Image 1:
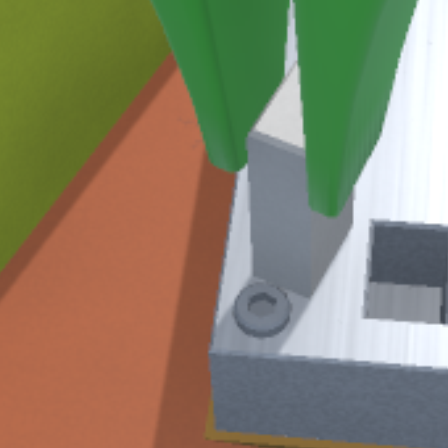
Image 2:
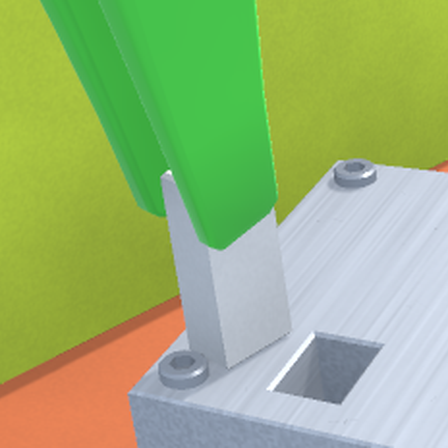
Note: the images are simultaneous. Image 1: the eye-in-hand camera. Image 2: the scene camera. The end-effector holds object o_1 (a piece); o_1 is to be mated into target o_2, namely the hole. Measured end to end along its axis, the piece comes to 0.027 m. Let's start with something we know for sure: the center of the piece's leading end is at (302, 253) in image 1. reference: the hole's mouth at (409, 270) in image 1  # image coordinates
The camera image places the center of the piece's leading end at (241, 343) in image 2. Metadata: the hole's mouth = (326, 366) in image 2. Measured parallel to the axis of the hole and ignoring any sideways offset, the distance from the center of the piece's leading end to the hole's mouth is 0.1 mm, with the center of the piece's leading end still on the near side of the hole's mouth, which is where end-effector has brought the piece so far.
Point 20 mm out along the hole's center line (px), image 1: (420, 164)
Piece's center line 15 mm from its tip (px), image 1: (303, 175)
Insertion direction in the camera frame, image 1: [0.00, 0.60, 0.80]
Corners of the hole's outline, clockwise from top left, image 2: (314, 333), (380, 345), (338, 402), (271, 388)
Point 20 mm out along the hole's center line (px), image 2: (306, 228)
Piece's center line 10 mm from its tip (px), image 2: (231, 277)
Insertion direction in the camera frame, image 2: [0.19, 0.93, 0.33]
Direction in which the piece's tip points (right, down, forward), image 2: [0.19, 0.93, 0.33]
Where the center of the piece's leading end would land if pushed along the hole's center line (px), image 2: (241, 344)
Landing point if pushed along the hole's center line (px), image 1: (302, 254)
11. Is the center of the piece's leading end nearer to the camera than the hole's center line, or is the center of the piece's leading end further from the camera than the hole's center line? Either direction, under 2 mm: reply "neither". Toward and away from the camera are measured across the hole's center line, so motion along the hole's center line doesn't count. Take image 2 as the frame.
Further
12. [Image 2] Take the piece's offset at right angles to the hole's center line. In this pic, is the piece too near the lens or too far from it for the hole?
Too far
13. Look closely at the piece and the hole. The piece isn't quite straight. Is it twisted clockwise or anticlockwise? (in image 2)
clockwise
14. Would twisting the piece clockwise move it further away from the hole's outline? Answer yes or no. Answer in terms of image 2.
Yes
